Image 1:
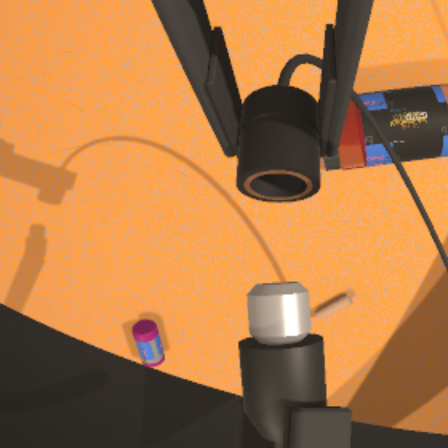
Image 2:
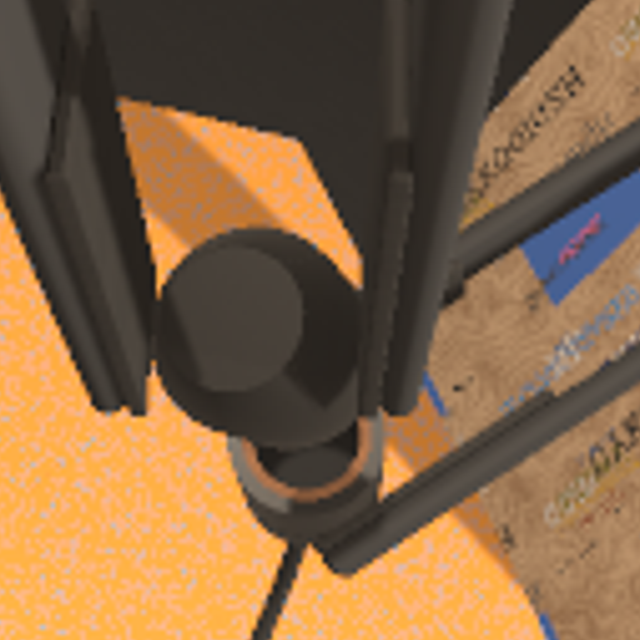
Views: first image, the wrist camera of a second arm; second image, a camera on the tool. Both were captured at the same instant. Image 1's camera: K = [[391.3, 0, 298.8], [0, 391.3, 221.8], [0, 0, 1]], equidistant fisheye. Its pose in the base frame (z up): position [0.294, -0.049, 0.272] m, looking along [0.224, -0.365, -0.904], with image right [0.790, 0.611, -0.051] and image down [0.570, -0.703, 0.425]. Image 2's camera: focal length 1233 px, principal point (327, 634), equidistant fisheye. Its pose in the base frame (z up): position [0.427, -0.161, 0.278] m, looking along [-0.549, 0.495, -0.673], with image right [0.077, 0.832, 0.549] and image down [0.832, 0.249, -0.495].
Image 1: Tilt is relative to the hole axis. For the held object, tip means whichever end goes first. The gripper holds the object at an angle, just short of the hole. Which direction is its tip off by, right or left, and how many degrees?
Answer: Left, 4 degrees
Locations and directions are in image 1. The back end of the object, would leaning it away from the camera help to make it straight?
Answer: No
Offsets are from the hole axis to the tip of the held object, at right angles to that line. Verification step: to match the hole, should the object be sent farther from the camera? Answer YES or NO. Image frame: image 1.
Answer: YES
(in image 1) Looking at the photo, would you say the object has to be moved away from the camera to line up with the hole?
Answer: Yes
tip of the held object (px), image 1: (277, 283)
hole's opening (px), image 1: (278, 186)
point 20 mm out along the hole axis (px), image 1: (276, 258)
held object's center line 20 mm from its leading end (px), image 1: (282, 363)
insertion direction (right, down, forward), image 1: [0.00, -0.94, 0.34]
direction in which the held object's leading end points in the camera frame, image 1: [-0.06, -0.99, 0.10]
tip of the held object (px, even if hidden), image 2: (316, 371)
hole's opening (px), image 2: (306, 436)
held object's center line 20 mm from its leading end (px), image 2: (278, 347)
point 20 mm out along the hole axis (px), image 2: (300, 395)
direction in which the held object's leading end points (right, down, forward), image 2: [0.19, -0.08, 0.98]
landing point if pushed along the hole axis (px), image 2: (321, 429)
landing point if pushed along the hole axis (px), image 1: (279, 182)
